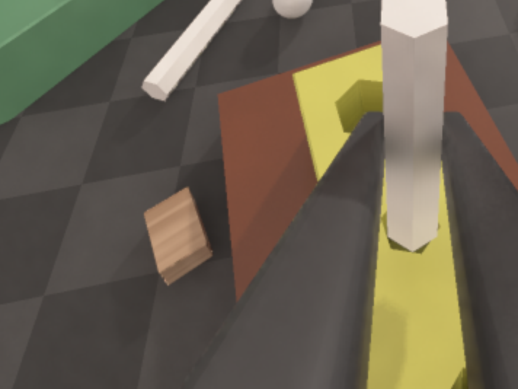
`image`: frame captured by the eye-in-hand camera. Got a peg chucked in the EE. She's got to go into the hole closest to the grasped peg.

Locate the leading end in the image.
(412, 221)
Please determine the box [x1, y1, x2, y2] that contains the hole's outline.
[381, 194, 438, 253]
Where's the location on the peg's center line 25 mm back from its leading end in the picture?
(412, 160)
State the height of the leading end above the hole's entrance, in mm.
10.6
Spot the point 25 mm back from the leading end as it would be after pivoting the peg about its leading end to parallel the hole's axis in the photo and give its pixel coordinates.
(407, 168)
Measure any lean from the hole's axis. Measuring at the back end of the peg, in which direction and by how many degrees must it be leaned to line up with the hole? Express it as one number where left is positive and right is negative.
+3°
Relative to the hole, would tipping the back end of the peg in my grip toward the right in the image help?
No
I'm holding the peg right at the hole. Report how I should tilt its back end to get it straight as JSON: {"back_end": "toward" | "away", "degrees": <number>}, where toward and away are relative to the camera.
{"back_end": "toward", "degrees": 4}
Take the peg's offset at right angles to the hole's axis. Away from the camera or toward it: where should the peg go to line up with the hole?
Away from it
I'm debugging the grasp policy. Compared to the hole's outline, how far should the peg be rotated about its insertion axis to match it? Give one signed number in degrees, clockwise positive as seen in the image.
-21°
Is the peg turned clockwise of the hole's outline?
Yes.
